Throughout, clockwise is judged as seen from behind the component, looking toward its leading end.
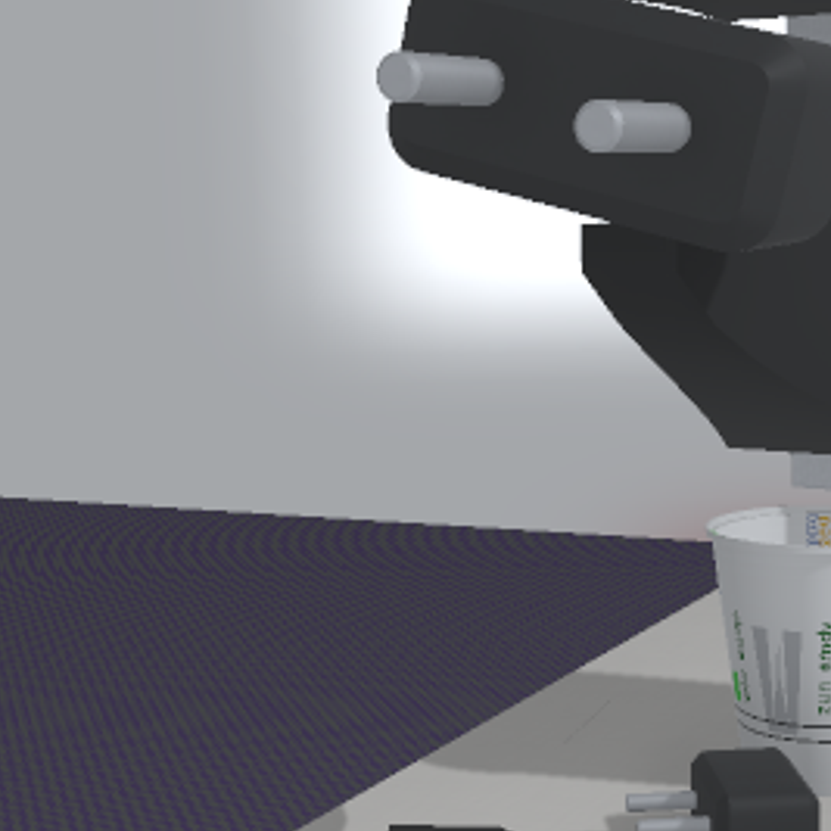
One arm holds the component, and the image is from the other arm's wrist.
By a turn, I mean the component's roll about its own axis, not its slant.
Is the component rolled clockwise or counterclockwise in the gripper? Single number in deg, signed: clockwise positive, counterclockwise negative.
-15
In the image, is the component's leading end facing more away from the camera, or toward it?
Toward
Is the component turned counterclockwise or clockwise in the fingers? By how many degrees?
Counterclockwise, 15°
